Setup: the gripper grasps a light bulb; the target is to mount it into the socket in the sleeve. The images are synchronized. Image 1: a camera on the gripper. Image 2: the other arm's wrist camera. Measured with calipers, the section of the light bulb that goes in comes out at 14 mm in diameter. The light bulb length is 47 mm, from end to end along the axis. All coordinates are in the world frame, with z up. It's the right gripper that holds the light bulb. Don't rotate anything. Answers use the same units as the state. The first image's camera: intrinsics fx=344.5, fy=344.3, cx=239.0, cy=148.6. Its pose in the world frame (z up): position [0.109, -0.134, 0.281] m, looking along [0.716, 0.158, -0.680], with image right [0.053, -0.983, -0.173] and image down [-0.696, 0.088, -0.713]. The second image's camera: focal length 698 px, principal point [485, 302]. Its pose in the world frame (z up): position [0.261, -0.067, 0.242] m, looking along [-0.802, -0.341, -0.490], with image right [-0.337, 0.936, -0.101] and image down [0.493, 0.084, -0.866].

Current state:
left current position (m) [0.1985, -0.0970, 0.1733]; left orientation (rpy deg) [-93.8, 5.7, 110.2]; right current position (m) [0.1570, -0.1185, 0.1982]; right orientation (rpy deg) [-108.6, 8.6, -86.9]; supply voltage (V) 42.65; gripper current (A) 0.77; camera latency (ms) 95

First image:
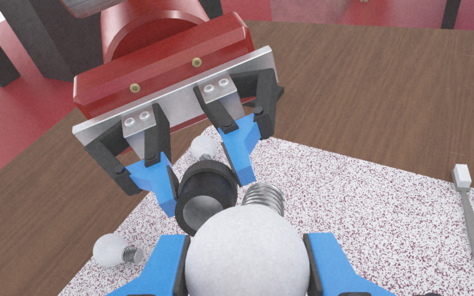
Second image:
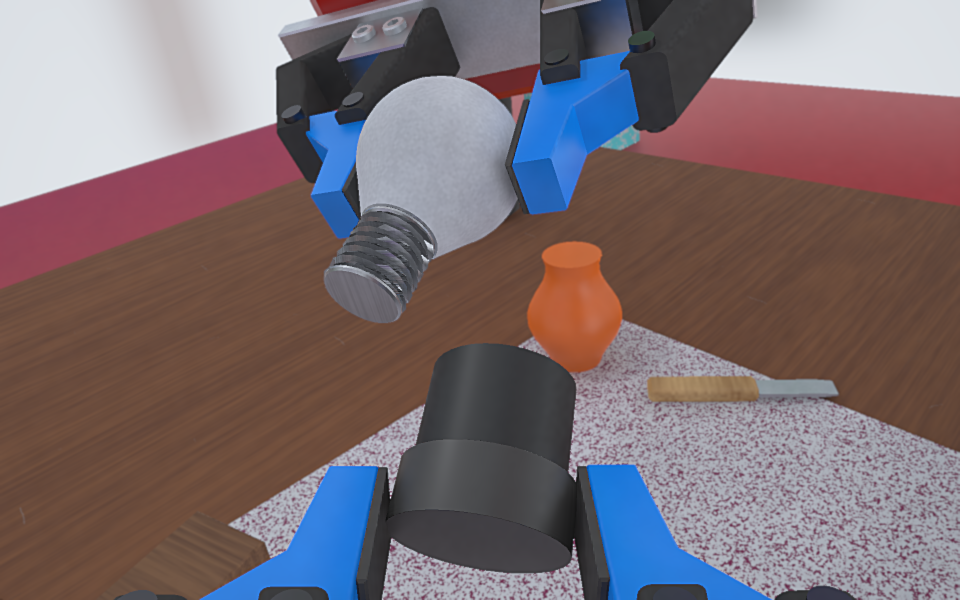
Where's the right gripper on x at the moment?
0.1570 m
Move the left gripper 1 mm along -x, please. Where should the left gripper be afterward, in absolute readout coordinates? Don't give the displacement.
[0.1975, -0.0970, 0.1733]
